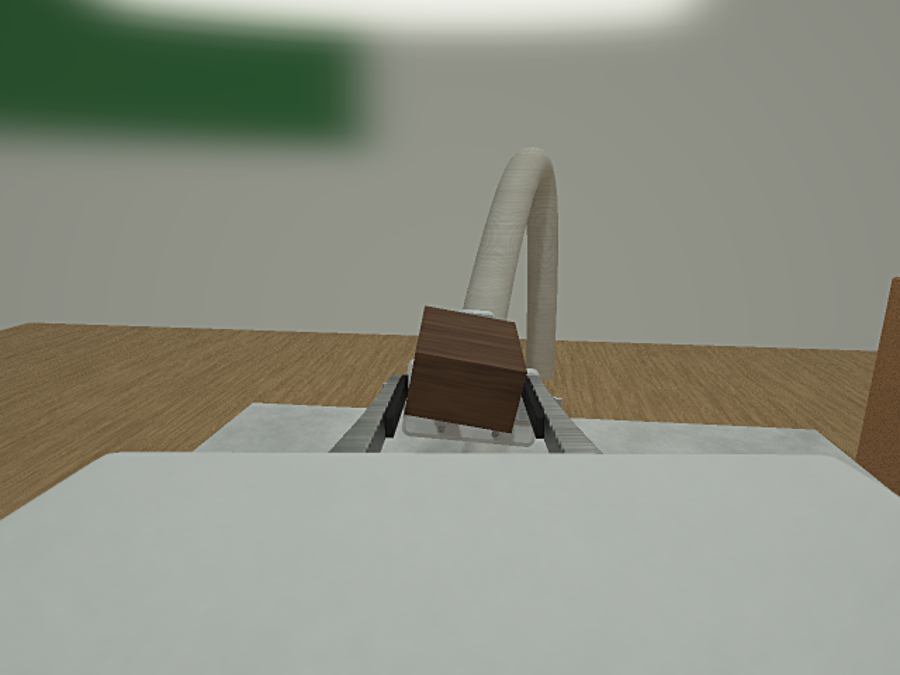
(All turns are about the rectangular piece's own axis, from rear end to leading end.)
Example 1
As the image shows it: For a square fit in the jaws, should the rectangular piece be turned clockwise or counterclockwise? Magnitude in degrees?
counterclockwise, 11°
